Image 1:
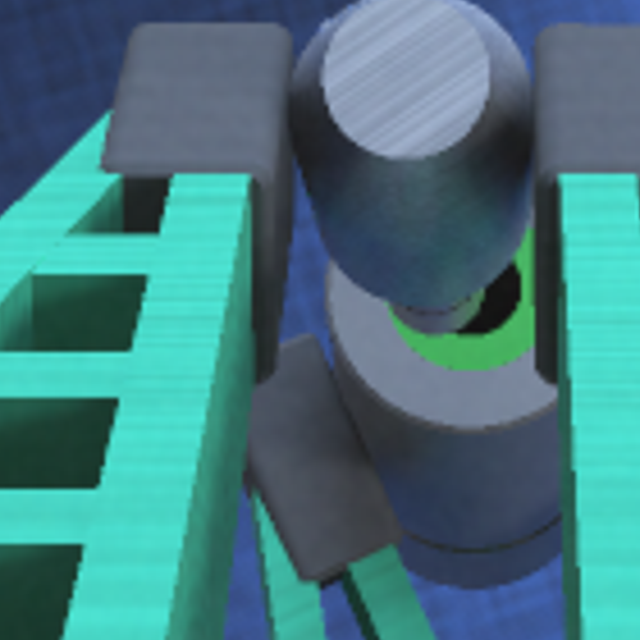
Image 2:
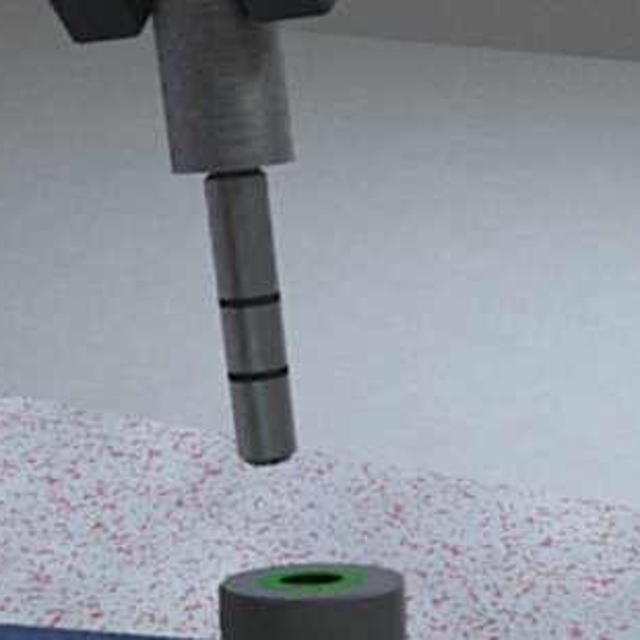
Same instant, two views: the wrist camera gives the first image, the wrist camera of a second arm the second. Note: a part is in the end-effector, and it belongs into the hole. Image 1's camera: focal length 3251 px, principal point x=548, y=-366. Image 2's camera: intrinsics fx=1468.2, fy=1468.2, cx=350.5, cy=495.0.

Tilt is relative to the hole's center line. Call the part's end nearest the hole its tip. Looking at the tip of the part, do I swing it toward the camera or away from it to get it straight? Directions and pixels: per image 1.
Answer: Toward

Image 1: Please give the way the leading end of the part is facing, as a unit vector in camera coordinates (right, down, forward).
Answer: [-0.01, 0.36, 0.93]

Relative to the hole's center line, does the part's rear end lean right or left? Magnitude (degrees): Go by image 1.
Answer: left, 1 degree

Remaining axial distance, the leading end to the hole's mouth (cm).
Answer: 1.3 cm

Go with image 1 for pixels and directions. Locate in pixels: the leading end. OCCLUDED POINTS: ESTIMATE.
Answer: x=435, y=288

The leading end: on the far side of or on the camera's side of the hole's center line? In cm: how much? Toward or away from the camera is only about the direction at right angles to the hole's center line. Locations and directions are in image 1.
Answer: camera's side, 0.4 cm

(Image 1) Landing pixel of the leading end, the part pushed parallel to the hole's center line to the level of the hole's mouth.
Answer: x=438, y=350

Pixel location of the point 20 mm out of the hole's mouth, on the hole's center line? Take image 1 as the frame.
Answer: x=469, y=186

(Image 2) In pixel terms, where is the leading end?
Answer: x=268, y=460

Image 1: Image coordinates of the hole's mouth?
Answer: x=471, y=287

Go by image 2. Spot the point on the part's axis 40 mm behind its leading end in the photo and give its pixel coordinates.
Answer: x=221, y=62

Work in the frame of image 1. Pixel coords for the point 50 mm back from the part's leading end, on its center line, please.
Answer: x=412, y=118

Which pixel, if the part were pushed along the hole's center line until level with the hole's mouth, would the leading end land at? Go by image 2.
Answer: x=273, y=586

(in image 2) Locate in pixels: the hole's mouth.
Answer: x=311, y=579

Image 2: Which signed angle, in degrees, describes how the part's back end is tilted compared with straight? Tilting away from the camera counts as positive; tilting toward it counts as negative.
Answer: -7°

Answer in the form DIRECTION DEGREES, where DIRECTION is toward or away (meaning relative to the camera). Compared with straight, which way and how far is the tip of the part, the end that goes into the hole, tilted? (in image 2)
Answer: away 7
